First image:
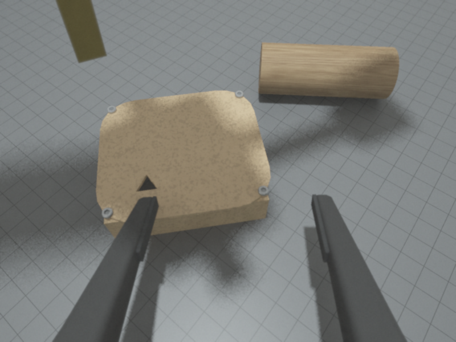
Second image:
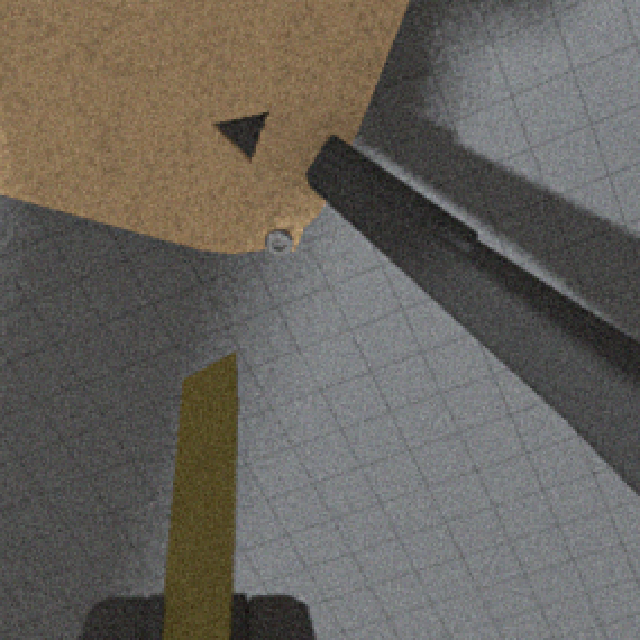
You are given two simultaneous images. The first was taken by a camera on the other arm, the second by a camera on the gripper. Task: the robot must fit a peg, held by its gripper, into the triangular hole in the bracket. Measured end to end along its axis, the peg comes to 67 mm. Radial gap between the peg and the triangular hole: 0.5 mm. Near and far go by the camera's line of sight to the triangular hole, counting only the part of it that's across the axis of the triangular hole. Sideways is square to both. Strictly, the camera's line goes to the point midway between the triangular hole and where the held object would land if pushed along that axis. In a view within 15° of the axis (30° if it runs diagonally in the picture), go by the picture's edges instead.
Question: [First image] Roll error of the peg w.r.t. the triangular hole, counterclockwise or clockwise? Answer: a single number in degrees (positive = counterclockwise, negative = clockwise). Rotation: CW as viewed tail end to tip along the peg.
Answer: +19

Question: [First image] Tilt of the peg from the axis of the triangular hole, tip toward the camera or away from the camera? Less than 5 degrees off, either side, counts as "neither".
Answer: neither

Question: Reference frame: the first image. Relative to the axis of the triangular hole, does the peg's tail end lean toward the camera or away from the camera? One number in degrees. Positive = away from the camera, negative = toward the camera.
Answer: 0

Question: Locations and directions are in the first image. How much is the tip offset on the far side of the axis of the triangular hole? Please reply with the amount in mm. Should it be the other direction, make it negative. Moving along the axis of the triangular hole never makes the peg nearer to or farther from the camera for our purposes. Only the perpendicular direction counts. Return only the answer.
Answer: +3

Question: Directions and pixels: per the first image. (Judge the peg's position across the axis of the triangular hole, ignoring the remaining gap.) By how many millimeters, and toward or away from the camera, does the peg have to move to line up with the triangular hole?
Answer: 3 mm toward the camera.

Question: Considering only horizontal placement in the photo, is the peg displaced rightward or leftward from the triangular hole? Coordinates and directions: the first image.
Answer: It's displaced leftward.
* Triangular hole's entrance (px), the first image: (146, 184)
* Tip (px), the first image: (90, 54)
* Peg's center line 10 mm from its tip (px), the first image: (79, 20)
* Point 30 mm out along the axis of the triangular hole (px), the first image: (129, 142)
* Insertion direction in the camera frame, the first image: [0.01, 0.55, 0.83]
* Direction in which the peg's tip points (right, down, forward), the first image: [-0.05, 0.58, 0.81]
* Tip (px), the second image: (219, 378)
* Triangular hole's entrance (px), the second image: (243, 133)
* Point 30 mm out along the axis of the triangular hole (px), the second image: (242, 224)
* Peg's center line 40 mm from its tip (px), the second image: (209, 588)
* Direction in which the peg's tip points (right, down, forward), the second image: [0.06, -0.56, 0.83]
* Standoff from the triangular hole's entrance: 67 mm
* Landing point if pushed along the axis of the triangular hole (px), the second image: (227, 138)
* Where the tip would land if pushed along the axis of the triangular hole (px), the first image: (143, 181)
